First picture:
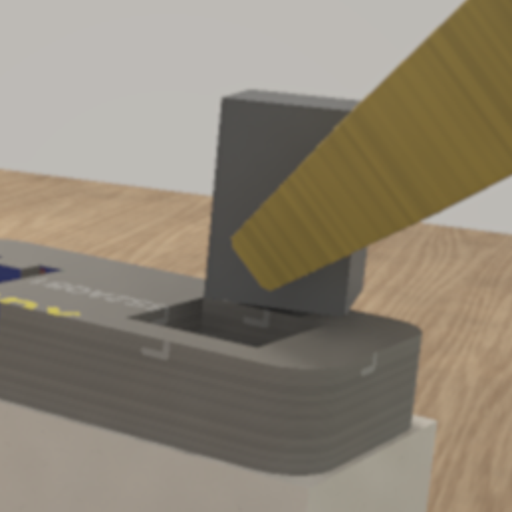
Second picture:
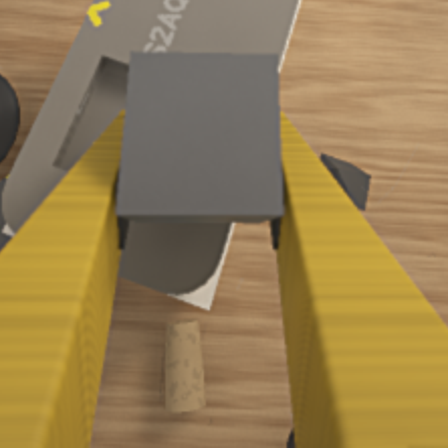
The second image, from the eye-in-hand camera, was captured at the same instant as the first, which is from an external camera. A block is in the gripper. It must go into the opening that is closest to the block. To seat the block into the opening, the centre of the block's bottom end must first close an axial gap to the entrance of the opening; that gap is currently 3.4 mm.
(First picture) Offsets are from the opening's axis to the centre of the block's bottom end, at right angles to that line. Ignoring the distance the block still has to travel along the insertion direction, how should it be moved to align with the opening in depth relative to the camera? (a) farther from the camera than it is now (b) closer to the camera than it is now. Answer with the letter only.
b

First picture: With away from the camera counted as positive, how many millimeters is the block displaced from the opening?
18.3 mm

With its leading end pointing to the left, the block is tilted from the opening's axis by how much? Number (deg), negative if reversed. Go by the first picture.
0.0

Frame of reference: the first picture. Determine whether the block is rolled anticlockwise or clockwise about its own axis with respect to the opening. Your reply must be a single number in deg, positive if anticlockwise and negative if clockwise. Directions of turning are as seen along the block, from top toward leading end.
+17.9

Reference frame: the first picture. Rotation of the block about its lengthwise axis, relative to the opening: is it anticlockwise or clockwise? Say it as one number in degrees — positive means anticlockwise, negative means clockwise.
+17.9

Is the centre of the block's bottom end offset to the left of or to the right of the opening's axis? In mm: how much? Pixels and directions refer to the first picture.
Right, 12.3 mm

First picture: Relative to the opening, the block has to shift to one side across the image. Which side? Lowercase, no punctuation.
left
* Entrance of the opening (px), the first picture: (228, 320)
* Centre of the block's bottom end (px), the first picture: (285, 294)
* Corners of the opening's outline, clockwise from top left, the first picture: (124, 317), (203, 296), (328, 323), (257, 348)
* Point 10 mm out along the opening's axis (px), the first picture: (232, 276)
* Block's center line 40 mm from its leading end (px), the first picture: (303, 122)
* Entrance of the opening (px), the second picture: (131, 126)
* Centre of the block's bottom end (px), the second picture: (201, 159)
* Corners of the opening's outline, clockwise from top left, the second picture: (102, 55), (206, 90), (165, 207), (51, 165)
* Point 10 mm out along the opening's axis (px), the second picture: (128, 119)
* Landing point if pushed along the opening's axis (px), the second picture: (201, 160)
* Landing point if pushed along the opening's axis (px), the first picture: (284, 308)

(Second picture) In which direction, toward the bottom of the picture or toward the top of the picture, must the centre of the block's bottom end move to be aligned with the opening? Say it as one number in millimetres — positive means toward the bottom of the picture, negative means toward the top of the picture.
-9.0

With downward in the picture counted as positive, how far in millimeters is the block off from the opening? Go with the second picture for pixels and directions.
+9.0 mm

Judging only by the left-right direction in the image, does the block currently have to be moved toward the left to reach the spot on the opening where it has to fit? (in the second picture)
Yes

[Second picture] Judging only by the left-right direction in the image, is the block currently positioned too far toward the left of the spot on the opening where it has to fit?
No
